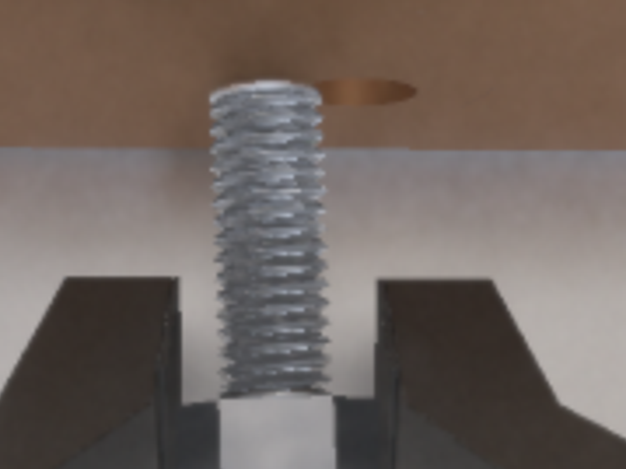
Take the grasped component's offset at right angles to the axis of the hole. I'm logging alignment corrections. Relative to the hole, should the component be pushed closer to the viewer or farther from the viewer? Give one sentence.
It should be pushed farther from the viewer.
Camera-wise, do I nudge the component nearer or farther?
farther
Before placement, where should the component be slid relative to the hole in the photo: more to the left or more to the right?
It should be slid more to the right.
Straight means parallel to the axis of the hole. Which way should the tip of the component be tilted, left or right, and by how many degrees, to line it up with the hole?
Right, 2 degrees
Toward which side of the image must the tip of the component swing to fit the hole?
Right
